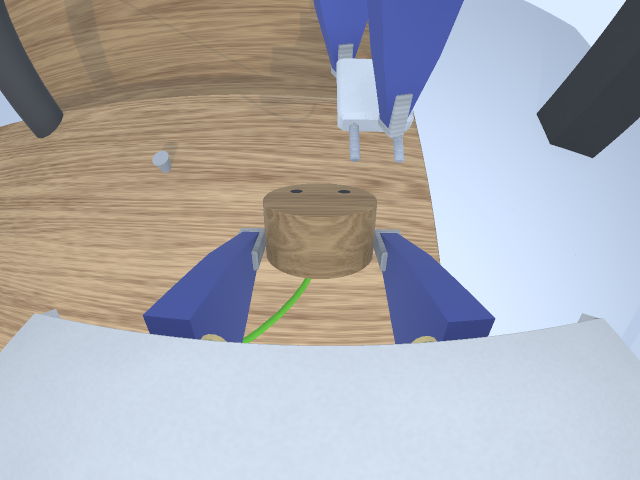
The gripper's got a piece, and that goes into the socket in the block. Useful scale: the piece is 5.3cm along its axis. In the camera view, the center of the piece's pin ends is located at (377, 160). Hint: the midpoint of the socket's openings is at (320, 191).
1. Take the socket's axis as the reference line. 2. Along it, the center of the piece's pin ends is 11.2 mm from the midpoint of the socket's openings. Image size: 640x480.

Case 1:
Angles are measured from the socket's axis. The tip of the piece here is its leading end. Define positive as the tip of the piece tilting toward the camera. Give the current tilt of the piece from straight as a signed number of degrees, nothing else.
34
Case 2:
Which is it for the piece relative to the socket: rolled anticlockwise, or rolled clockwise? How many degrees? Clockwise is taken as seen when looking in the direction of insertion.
Clockwise, 3°
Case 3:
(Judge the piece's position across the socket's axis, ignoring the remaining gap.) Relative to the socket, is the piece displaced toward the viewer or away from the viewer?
Away from the viewer
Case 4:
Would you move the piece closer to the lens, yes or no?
Yes
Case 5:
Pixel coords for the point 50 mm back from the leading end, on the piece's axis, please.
(370, 69)
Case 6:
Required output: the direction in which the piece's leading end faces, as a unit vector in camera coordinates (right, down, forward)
[-0.01, 0.99, -0.16]
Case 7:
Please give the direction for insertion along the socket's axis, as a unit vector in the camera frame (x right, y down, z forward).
[-0.01, 0.91, 0.42]
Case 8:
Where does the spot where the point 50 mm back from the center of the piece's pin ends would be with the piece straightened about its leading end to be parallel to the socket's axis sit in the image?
(381, 42)
